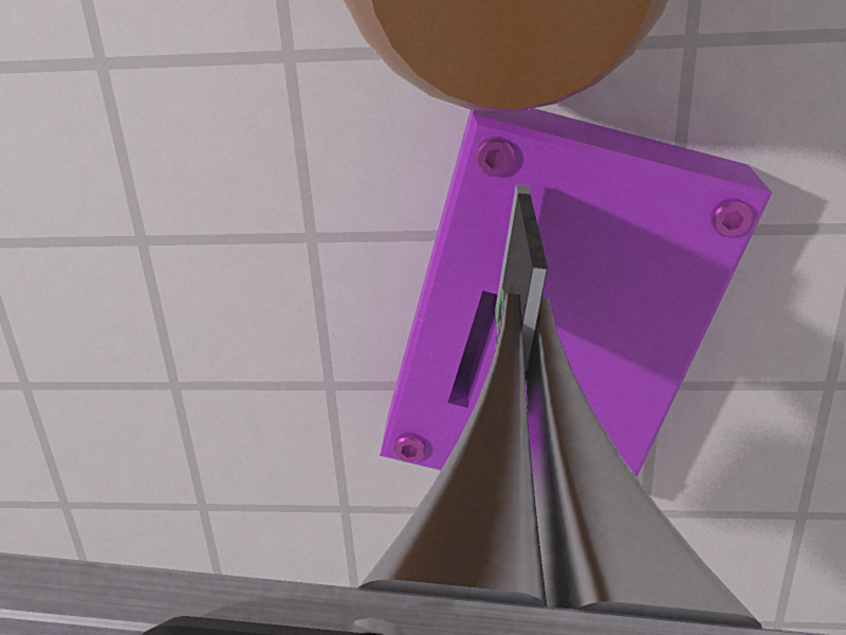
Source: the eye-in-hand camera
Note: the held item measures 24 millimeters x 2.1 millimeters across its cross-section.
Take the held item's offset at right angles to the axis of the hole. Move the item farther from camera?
Yes

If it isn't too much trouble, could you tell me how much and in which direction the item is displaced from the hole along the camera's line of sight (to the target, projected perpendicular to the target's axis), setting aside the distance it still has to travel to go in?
23.6 mm toward the camera

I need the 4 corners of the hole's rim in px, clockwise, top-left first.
(482, 290), (504, 296), (468, 408), (447, 403)

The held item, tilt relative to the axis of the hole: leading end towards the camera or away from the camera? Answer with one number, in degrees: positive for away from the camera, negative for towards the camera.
-1

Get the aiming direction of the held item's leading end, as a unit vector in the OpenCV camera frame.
[0.03, -0.48, 0.88]

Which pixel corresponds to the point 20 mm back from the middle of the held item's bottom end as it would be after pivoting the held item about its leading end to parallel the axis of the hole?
(513, 303)

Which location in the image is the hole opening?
(475, 351)

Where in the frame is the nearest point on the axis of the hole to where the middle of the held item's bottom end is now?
(474, 365)

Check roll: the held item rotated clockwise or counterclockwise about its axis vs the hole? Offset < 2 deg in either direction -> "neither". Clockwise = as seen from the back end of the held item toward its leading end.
counterclockwise

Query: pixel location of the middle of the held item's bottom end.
(511, 249)

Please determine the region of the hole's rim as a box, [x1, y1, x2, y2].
[447, 290, 504, 408]

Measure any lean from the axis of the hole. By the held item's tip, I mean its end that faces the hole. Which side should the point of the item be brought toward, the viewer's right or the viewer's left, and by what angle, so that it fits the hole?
The viewer's right, 3°

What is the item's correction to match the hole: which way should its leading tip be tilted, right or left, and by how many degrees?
Right, 3 degrees

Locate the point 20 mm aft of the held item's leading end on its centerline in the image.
(519, 304)

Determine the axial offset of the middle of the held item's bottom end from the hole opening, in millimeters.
5.1

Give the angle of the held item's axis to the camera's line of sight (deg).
25

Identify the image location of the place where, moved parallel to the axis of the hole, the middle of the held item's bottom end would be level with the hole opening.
(510, 238)
